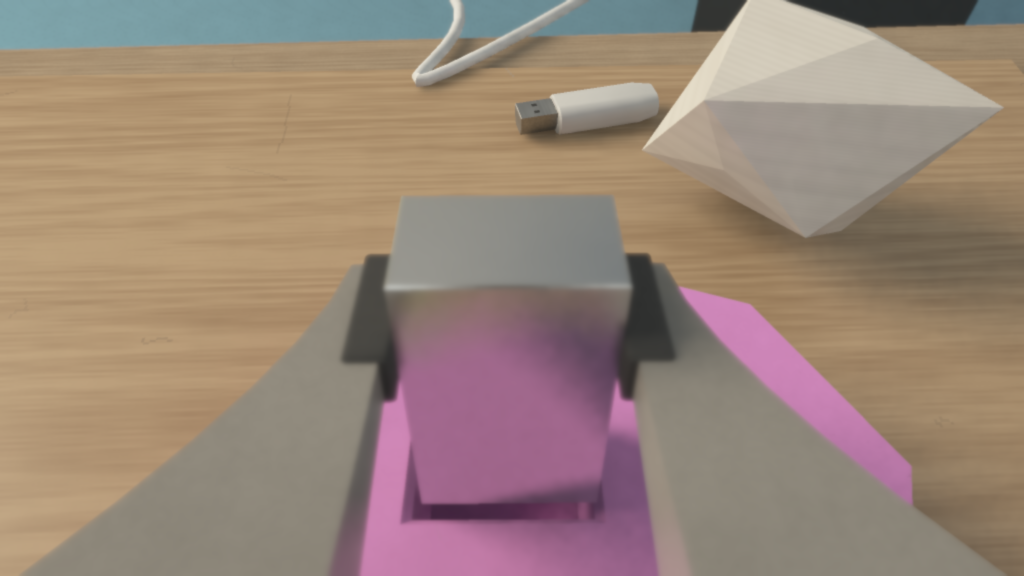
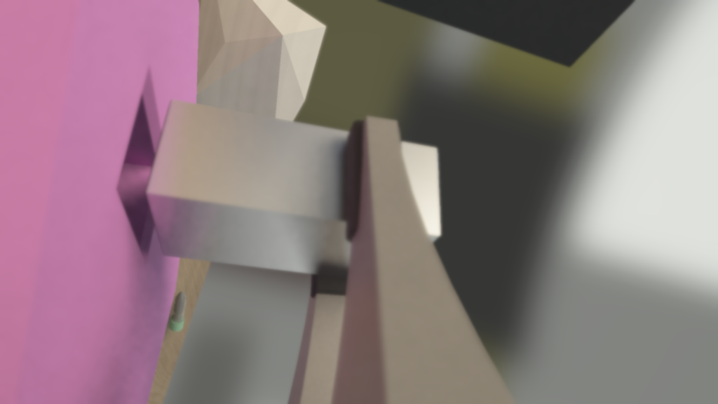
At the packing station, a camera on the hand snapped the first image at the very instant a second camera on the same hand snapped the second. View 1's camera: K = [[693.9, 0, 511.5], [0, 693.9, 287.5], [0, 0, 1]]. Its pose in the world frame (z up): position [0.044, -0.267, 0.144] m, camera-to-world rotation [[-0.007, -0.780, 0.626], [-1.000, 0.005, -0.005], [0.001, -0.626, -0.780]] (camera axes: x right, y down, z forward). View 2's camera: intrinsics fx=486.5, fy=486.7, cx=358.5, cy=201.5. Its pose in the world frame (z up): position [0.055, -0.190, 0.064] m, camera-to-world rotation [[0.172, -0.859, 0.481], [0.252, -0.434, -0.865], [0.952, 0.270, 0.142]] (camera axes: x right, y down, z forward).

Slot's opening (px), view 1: [503, 462]
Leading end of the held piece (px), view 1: [509, 456]
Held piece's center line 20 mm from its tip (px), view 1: [508, 373]
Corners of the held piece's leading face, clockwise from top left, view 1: [430, 413], [587, 412], [596, 503], [422, 504]
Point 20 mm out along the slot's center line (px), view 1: [502, 379]
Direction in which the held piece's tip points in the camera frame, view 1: [0.00, 0.73, 0.69]
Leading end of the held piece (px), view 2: [166, 184]
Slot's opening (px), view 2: [147, 174]
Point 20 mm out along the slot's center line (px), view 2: [269, 190]
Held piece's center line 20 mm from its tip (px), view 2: [285, 202]
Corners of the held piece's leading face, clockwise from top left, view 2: [170, 98], [181, 178], [162, 255], [144, 192]
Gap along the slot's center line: 3 mm
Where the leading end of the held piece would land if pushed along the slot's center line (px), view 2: [147, 181]
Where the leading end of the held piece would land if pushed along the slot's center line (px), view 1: [509, 467]

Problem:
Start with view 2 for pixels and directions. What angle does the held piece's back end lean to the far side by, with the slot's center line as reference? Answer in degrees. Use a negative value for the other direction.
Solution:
-1

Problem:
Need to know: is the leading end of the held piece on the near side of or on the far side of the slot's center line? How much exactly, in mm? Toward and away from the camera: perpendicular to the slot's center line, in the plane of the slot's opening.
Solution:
0 mm

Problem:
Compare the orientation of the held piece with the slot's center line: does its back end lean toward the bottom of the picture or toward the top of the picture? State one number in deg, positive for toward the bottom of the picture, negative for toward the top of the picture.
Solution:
2

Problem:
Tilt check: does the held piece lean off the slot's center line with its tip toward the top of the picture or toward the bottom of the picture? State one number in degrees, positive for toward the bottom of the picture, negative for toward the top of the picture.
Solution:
-2

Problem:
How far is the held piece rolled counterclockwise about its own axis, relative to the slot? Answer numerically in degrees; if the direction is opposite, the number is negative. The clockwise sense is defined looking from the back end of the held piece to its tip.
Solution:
0

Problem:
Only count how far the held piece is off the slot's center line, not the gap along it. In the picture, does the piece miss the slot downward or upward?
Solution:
It misses downward in the picture.
